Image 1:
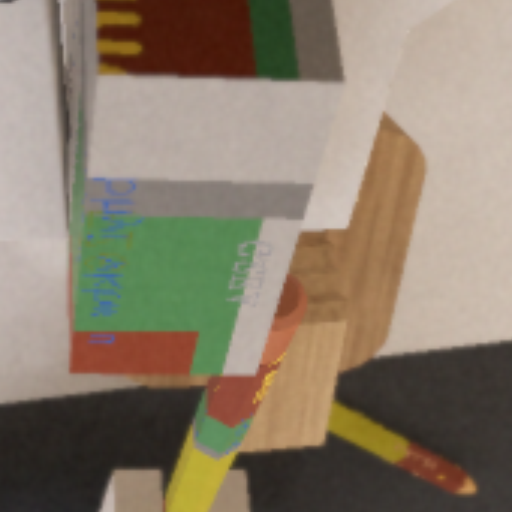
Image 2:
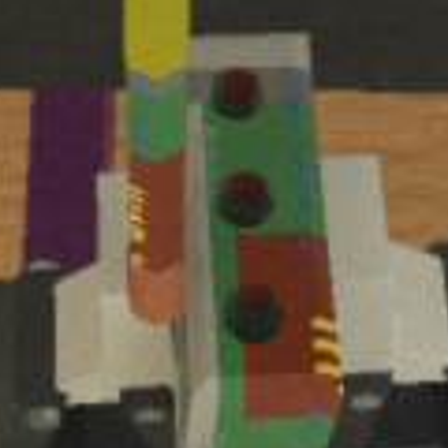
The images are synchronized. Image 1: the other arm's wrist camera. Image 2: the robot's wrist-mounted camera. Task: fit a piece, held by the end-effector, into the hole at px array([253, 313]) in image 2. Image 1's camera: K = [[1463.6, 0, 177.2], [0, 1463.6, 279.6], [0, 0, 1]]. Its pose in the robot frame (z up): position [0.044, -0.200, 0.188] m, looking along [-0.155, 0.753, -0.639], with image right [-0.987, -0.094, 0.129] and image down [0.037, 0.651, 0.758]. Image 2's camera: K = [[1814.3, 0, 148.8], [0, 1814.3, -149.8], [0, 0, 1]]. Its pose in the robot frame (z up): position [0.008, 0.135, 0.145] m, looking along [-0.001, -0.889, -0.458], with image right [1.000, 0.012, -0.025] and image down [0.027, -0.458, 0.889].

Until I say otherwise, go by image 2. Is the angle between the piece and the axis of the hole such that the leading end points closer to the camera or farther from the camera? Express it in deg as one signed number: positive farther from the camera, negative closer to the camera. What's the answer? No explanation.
-10

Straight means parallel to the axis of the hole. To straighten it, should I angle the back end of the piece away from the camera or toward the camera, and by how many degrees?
Toward the camera, 10 degrees

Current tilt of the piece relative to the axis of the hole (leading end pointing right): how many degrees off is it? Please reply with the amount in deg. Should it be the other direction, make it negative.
+2

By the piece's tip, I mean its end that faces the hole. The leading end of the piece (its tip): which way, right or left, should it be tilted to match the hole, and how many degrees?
Left, 2°
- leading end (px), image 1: (275, 295)
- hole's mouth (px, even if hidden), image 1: (167, 302)
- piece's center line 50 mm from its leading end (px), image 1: (214, 438)
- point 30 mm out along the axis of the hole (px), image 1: (141, 439)
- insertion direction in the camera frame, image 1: [0.11, -0.55, -0.83]
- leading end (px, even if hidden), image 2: (157, 302)
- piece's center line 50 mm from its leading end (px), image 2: (156, 43)
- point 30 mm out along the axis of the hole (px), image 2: (270, 214)
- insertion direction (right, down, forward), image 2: [-0.01, 0.56, 0.83]
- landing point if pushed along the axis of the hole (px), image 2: (157, 304)
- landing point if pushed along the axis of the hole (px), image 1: (276, 292)

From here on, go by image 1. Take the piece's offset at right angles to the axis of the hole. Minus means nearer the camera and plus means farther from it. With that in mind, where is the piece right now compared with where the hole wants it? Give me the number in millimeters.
+4.5 mm
